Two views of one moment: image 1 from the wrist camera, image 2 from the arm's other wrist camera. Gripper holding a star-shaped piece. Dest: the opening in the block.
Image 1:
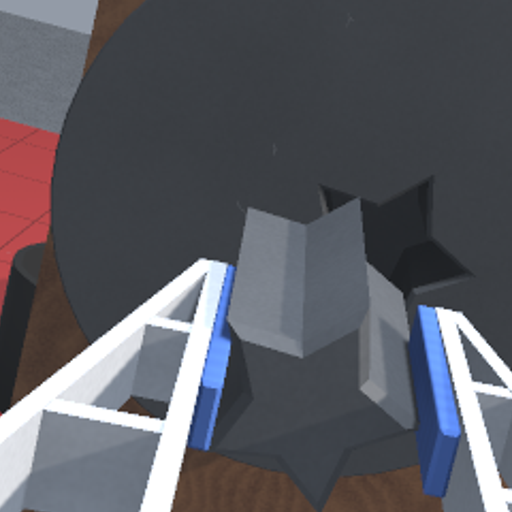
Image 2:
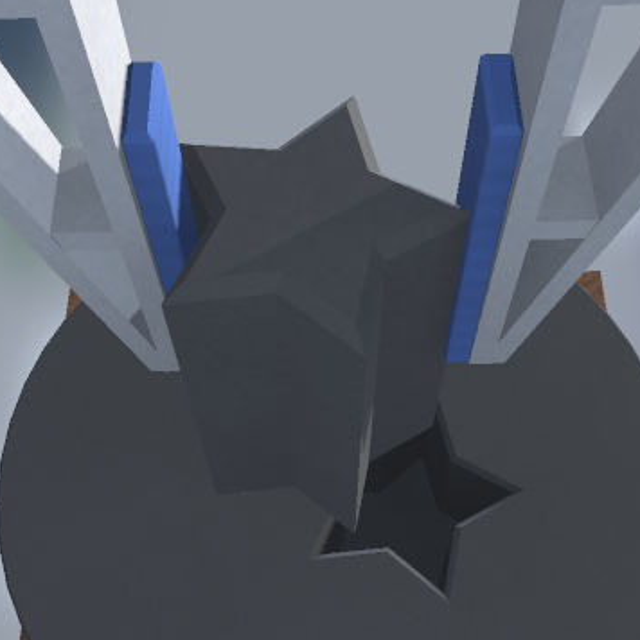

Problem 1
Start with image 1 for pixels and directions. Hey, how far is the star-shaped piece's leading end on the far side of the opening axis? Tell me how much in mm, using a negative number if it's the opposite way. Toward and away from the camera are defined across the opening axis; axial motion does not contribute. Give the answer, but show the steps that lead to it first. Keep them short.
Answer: Image 1: tip at (311, 271), opening at (381, 255)
Image 2: tip at (314, 433), opening at (405, 491)
Let g be the gap along the axis, d the offset away from image 1's camera, and s the offset to the right in image 1
s ≈ -10.9 mm
In image 1 it looks 1.0 mm out along the axis: 0.36 g + 0.93 d + 0.07 s = 1.0
In image 2 it looks 4.9 mm out along the axis: 0.38 g - 0.82 d + 0.43 s = 4.9
Solving: g = 16.0 mm, d = -4.3 mm
Answer: -4.3
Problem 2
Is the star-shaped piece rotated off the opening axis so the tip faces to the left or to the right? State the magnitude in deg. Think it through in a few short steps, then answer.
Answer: Tip at (311, 271)
30 mm back along its center line: (309, 364)
If it were straight, that would be at (308, 364)
The difference has a component of 1.0 px to the right
At about 8.2 px/mm, that's 1.0 / 8.2 = 0.1 mm
Its tail end leans asin(0.1 / 30) = 0° that way
Answer: 0°
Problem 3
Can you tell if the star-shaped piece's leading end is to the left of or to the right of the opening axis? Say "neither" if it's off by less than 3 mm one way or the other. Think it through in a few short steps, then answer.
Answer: Tip at (311, 271), opening at (381, 255)
Gap along the axis ≈ 16.0 mm
Pushed straight in, it lands at (312, 233)
Its miss has a component of 67.5 px to the left
Scale that way ≈ 6.22 px/mm
Offset = 67.5 / 6.22 = 10.9 mm
Answer: left
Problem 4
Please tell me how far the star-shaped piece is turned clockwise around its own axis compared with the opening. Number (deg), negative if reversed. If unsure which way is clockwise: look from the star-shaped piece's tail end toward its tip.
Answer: -1
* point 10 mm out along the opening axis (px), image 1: (384, 279)
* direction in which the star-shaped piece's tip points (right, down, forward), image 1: [-0.03, -0.15, 0.99]
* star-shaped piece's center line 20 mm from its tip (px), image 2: (311, 346)
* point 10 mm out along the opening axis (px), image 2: (410, 460)
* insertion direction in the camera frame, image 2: [0.00, 0.45, 0.89]
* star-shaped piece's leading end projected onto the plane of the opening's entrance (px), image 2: (317, 484)
